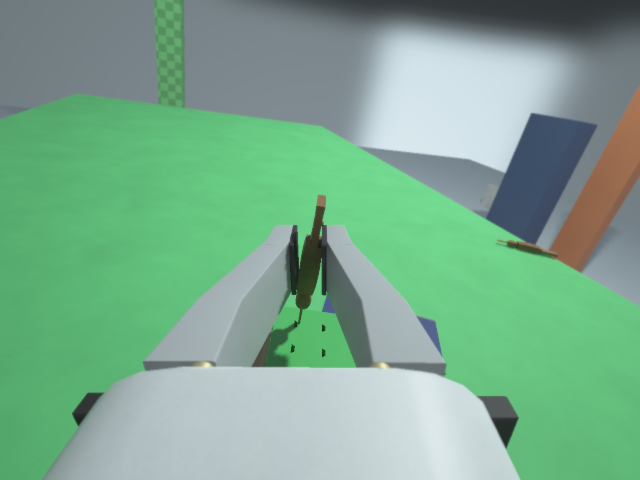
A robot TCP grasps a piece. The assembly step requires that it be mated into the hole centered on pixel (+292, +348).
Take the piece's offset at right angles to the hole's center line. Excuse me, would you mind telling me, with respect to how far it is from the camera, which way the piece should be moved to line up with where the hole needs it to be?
Nearer the camera

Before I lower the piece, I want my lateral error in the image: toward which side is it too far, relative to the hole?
The right.

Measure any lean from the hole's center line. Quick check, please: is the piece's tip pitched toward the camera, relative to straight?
No

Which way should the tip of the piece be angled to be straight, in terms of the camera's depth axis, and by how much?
Toward the camera, 9°
